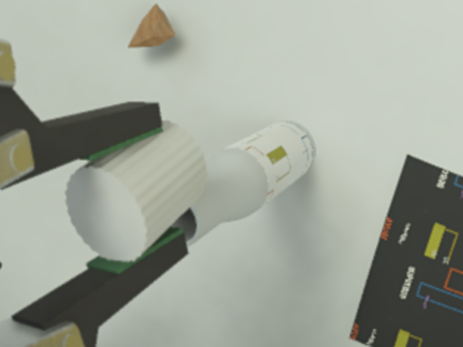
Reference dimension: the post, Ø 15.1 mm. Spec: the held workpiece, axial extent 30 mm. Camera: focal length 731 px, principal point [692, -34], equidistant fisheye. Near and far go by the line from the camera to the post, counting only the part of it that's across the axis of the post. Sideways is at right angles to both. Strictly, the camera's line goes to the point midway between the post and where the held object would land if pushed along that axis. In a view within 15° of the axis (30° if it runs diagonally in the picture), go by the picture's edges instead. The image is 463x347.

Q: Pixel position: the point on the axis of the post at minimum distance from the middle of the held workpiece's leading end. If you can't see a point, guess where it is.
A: [137, 246]

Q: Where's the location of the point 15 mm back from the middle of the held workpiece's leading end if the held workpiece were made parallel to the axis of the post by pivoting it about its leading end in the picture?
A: [138, 177]

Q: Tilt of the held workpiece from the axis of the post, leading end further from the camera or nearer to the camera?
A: Nearer

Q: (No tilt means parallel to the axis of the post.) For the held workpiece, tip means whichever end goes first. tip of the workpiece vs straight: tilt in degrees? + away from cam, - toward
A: -6°

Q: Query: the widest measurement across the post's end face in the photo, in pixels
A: 57 px

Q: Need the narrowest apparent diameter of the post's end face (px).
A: 42 px

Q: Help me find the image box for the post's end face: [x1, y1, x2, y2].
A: [154, 193, 201, 246]

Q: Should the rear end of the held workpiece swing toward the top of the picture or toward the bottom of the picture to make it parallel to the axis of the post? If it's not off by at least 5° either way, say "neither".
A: Up

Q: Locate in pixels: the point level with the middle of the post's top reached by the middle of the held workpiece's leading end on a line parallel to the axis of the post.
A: [209, 143]

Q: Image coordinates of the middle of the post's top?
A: [177, 220]

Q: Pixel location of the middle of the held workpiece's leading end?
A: [169, 162]

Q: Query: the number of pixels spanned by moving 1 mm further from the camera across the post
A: 2.8

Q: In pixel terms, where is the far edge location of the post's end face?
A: [159, 230]

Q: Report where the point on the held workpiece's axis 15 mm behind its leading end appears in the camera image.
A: [138, 187]

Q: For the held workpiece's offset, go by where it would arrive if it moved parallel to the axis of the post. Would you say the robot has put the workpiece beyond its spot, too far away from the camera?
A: No
